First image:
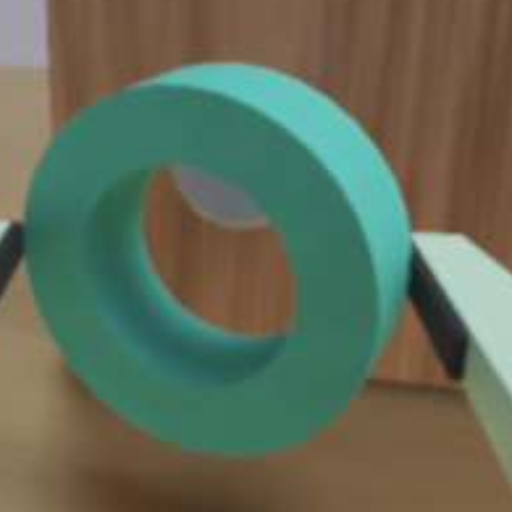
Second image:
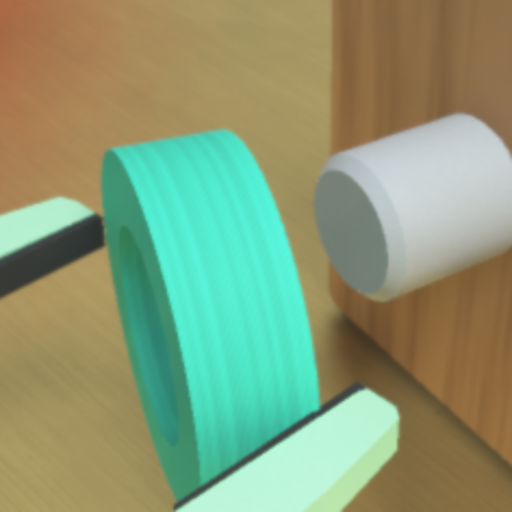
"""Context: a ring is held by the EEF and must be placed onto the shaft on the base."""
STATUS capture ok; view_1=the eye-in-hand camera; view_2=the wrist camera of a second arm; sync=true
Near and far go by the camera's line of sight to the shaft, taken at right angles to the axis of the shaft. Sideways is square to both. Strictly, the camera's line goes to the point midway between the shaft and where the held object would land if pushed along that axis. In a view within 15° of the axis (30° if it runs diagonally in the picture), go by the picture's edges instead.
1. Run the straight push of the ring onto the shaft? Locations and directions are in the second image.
No. Swing the ring's back end 9° toward the bottom of the picture and 11° nearer to the camera, pivoting on its leading end. Move the ring 6.5 mm toward the top of the picture. Then push it straight on.
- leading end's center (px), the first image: (233,238)
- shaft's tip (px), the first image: (235,168)
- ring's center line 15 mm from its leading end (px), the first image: (190,273)
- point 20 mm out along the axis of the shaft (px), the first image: (213,204)
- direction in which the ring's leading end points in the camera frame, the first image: [0.46, -0.29, 0.84]
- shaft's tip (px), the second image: (349,232)
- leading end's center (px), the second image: (259,312)
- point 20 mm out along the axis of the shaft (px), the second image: (241,273)
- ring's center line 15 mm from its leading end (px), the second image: (162,333)
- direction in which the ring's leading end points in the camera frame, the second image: [0.93, -0.22, 0.31]
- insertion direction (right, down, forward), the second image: [0.81, -0.36, 0.47]
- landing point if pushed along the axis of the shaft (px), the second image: (360,272)
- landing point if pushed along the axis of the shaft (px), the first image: (252,200)

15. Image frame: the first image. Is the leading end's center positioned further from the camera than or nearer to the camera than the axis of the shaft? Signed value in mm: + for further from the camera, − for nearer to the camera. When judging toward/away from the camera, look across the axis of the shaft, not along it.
3.8

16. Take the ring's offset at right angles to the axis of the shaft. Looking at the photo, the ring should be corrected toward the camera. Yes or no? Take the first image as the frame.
Yes
